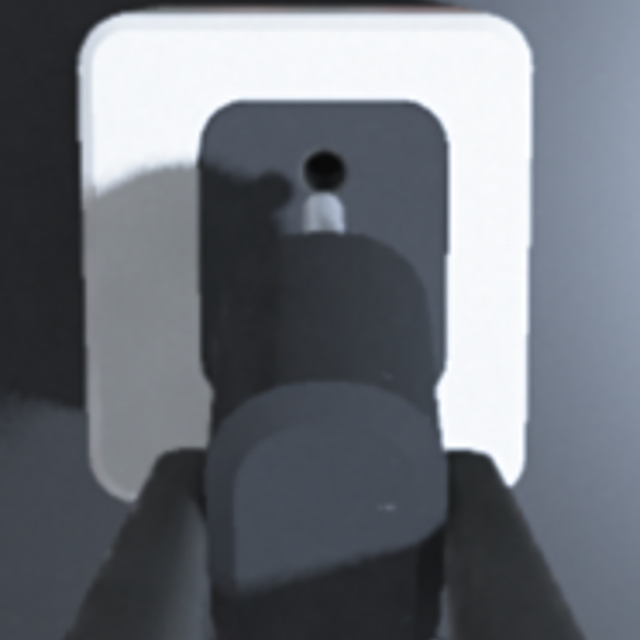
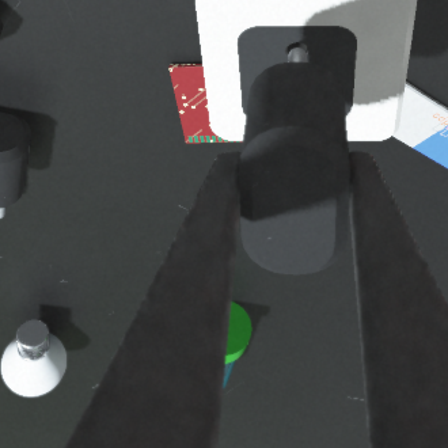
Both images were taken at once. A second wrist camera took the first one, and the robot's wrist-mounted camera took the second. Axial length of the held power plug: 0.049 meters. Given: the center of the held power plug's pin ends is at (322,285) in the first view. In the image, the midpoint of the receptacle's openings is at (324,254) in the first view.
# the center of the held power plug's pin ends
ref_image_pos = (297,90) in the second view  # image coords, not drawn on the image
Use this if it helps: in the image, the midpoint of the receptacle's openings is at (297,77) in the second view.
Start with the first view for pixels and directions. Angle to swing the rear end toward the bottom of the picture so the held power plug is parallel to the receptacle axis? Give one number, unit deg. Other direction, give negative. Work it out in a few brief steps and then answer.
Leading end at (322,285)
30 mm back along its center line: (324,439)
If it were straight, that would be at (320,340)
The difference has a component of 103.3 px toward the bottom of the picture
At about 10.14 px/mm, that's 103.3 / 10.14 = 10.2 mm
Its rear end leans asin(10.2 / 30) = 20° that way, so its leading end points toward the top of the picture
Answer: -20

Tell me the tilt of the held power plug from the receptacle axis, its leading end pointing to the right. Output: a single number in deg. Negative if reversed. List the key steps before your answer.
Leading end at (322,285)
30 mm back along its center line: (324,439)
If it were straight, that would be at (320,340)
The difference has a component of 4.0 px to the right
At about 10.42 px/mm, that's 4.0 / 10.42 = 0.4 mm
Its rear end leans asin(0.4 / 30) = 1° that way, so its leading end points to the left
Answer: -1

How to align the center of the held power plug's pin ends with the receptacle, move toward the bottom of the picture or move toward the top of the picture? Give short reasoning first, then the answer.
Leading end at (322,285), receptacle at (324,254)
Gap along the axis ≈ 6.5 mm
Pushed straight in, it lands at (322,275)
Its miss has a component of 20.9 px toward the bottom of the picture
Scale that way ≈ 8.59 px/mm
Offset = 20.9 / 8.59 = 2.4 mm
Answer: up

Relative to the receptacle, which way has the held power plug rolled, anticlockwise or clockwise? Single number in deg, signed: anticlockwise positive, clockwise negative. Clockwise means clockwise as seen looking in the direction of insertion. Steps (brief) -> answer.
Across its leading end, its midline runs from (303,285) to (341,285)
Matched to the receptacle, that would run from (303,285) to (341,285)
So it's rolled about 0°
Answer: 0
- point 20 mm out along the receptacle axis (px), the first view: (323,285)
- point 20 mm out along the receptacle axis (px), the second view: (297,140)
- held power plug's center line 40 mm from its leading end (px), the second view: (294,184)
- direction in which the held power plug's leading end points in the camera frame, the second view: [0.01, -0.46, 0.89]
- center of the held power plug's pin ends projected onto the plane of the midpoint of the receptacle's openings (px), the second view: (297,70)

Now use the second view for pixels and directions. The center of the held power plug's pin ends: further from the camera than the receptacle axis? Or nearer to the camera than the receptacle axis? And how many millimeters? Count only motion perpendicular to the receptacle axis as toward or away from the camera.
nearer, 2.4 mm

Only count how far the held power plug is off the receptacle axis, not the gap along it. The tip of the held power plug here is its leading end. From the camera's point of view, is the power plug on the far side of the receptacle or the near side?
The near side
